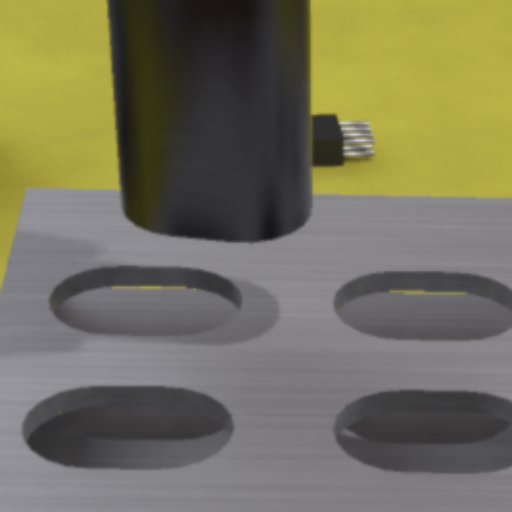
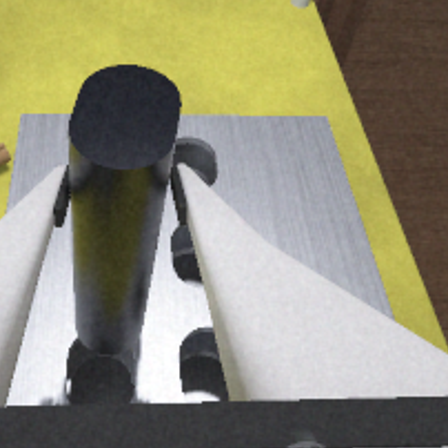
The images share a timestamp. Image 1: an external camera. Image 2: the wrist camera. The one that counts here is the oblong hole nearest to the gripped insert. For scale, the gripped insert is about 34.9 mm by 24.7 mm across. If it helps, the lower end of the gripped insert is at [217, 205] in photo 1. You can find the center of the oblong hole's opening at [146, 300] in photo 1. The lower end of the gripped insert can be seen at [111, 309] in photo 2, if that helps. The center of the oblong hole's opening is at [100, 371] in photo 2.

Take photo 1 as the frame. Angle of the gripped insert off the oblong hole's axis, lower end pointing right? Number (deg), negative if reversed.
1
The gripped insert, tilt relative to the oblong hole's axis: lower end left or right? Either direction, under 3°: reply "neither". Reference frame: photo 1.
neither
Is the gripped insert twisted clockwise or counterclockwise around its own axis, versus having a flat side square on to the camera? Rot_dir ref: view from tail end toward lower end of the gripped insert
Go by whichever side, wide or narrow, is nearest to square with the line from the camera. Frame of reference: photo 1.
clockwise
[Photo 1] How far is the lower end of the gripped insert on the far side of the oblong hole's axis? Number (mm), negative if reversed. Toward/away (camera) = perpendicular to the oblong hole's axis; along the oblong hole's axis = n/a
-5
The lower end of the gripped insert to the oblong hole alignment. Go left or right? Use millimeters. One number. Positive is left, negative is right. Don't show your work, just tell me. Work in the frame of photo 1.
14
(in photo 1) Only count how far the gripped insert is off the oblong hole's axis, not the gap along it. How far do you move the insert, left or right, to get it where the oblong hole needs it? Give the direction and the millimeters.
14 mm left
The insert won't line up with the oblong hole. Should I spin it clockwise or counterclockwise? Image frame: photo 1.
Spin it 10° counterclockwise.
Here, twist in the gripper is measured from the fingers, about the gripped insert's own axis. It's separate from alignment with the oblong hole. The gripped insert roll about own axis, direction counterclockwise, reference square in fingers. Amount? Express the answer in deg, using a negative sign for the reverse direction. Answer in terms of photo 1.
-10
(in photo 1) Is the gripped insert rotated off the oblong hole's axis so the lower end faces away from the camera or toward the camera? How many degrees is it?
away, 2°
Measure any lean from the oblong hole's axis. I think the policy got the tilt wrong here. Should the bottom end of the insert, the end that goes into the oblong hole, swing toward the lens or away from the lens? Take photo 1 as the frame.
toward
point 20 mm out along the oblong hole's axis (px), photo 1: [142, 206]
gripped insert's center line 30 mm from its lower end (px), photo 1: [211, 55]
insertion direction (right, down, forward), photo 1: [-0.05, 0.82, 0.57]
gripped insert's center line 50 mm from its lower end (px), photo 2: [117, 231]
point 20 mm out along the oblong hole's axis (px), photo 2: [99, 348]
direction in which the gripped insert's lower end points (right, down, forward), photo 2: [-0.07, 0.62, 0.78]
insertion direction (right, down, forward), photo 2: [-0.03, 0.63, 0.77]
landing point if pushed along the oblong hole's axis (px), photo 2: [112, 337]
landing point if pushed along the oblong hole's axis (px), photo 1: [218, 312]
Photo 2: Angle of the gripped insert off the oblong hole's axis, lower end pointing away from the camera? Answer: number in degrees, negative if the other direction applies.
1
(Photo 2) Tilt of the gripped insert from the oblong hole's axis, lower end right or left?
left
